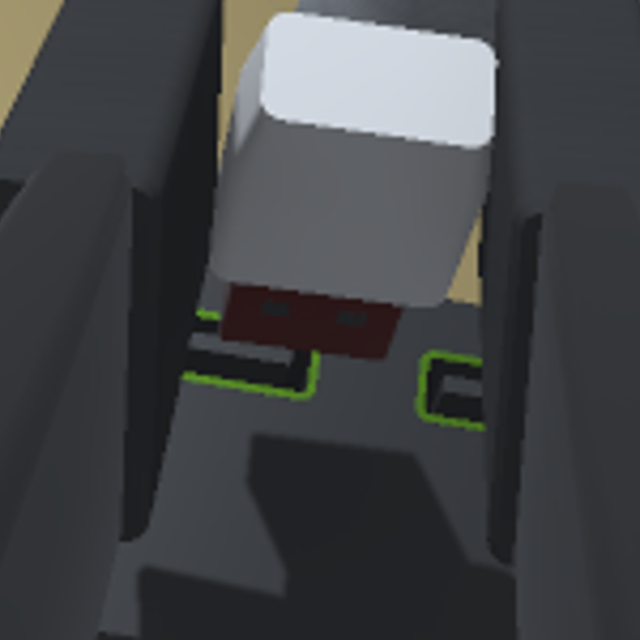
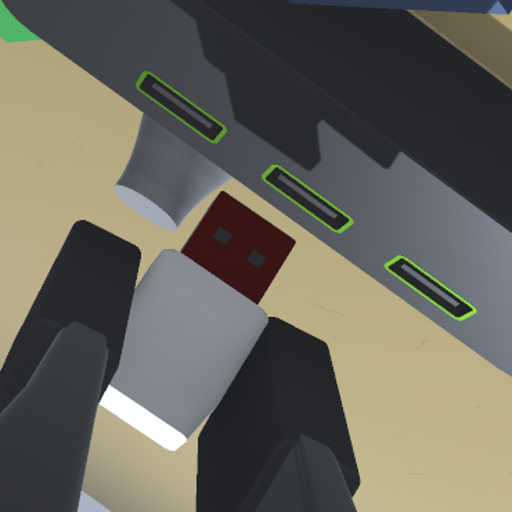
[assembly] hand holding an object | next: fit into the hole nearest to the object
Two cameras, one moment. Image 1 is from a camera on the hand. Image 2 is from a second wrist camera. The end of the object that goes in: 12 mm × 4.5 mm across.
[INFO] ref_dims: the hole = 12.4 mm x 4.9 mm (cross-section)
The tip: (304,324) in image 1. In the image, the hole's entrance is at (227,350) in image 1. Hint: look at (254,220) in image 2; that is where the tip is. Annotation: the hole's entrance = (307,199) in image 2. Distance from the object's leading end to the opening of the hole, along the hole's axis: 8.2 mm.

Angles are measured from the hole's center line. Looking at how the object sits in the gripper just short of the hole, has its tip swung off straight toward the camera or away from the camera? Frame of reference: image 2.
Its tip has swung 2.1° away from the camera.

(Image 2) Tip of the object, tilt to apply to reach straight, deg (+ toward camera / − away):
2.1°

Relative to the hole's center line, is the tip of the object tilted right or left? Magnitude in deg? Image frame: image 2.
left, 0.2°

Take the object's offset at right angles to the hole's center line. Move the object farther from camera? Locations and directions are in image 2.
Yes

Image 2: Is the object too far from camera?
No
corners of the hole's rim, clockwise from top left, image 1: (149,308), (314,336), (306,393), (139,365)
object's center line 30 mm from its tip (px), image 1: (374,95)
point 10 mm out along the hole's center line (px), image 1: (245,280)
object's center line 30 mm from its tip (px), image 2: (140,401)
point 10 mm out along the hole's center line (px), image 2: (272,255)
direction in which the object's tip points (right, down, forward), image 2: [0.49, -0.78, 0.40]
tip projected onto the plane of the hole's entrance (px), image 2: (284,174)
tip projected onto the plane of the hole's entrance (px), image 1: (287,381)

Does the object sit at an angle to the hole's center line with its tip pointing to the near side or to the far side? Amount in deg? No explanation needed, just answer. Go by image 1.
far side, 2.0°

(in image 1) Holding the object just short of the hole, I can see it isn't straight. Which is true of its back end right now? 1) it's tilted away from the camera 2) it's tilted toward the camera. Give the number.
2

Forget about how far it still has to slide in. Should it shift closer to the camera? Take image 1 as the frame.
No

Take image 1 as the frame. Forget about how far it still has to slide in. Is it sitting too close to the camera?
Yes
